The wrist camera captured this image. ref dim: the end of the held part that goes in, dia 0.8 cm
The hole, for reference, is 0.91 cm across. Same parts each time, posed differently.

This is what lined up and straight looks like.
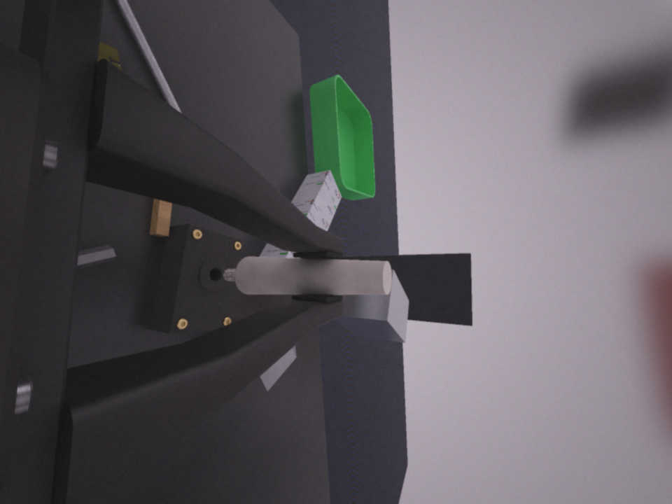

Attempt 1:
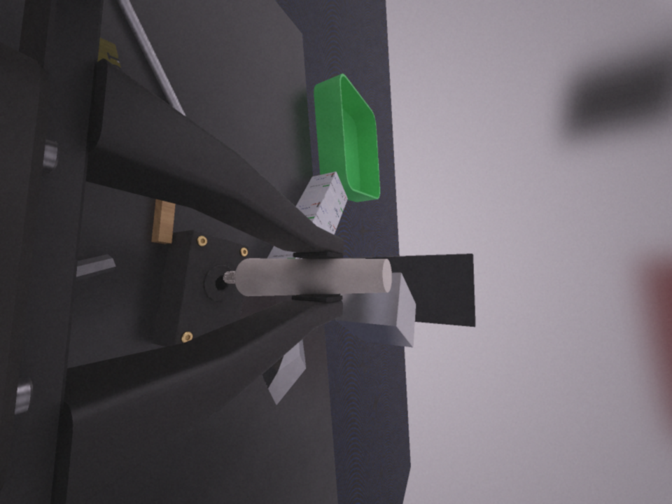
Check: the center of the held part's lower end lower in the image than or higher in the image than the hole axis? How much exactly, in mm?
3.9 mm higher

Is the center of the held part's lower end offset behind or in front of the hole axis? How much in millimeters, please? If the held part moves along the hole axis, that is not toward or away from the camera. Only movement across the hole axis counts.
4.2 mm behind

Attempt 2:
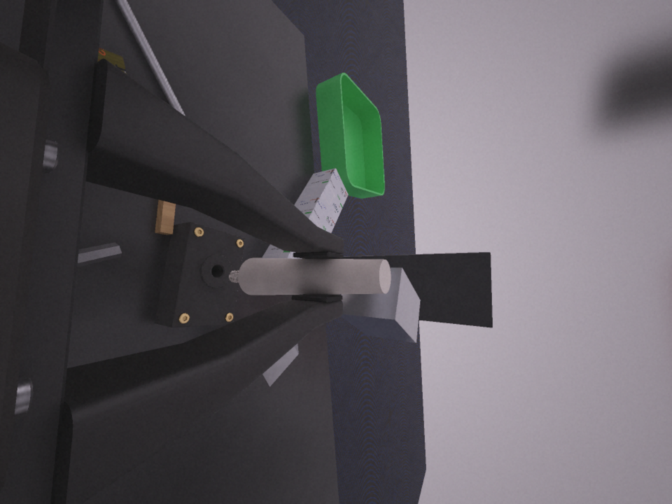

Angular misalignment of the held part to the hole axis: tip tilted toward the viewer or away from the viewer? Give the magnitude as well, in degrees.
0°

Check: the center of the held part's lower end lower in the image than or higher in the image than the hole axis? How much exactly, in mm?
3.4 mm lower

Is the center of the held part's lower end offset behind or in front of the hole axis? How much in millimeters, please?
1.9 mm behind

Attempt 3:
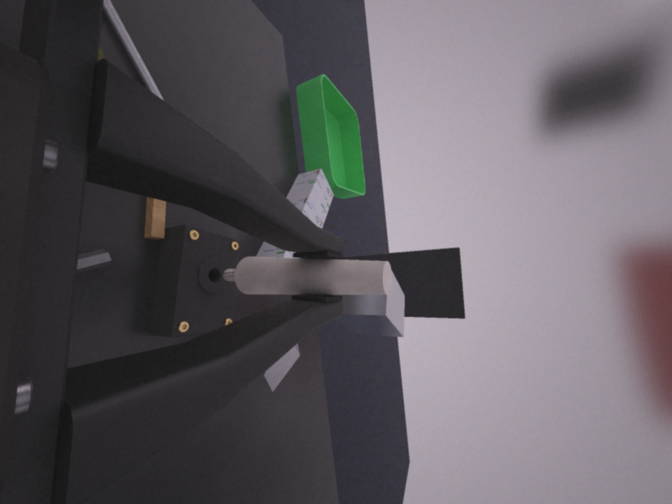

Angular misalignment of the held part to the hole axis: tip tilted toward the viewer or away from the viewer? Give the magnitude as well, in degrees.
2° away

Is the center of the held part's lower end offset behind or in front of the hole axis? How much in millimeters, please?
1.9 mm behind

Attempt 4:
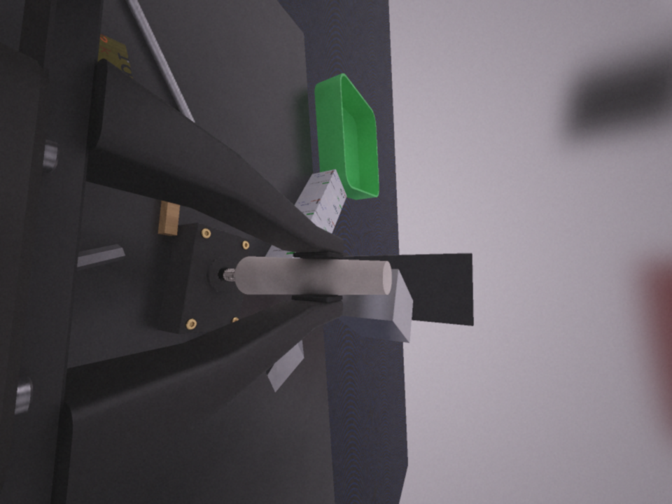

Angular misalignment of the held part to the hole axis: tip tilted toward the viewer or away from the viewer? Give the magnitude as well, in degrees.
0°

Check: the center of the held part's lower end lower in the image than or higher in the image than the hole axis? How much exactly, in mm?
0.4 mm lower

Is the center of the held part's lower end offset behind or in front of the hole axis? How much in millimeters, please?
1.3 mm in front

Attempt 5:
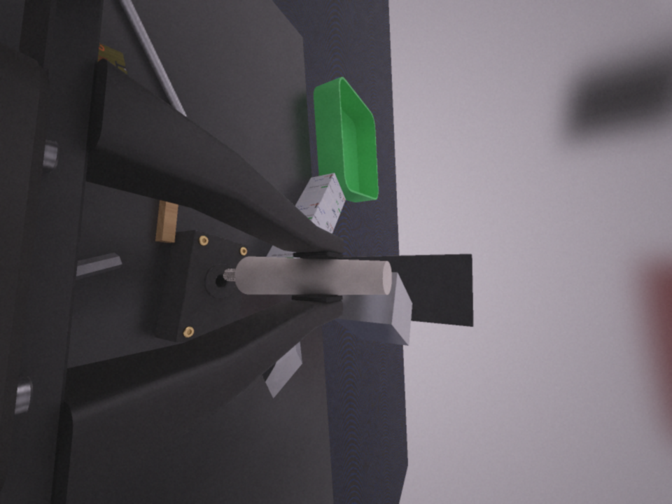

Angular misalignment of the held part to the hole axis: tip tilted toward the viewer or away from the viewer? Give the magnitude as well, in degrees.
0°

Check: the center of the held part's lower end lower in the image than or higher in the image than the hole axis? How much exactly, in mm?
4.2 mm higher

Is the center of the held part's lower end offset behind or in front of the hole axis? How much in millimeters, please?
0.9 mm in front

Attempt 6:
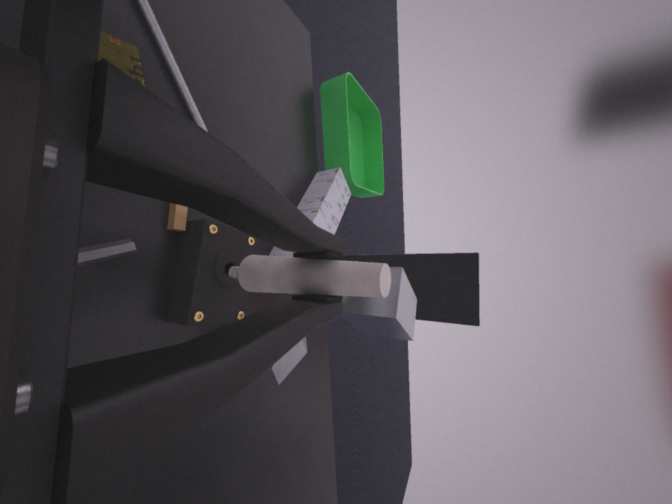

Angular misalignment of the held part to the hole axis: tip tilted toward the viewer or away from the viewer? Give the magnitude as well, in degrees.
2° away

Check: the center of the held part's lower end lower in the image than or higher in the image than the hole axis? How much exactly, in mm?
2.0 mm lower

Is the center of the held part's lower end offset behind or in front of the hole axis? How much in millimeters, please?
2.4 mm in front

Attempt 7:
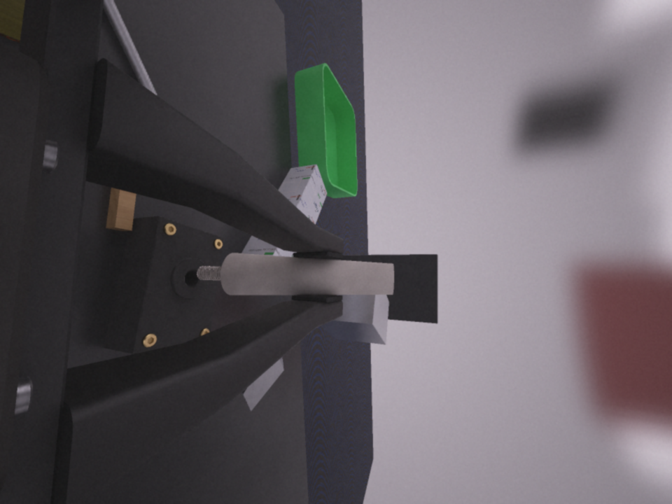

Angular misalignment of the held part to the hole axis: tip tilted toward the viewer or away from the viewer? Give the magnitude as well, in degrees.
11° toward

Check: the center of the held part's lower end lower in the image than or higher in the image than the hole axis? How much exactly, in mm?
3.3 mm higher

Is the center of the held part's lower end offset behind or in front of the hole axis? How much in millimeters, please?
1.9 mm behind
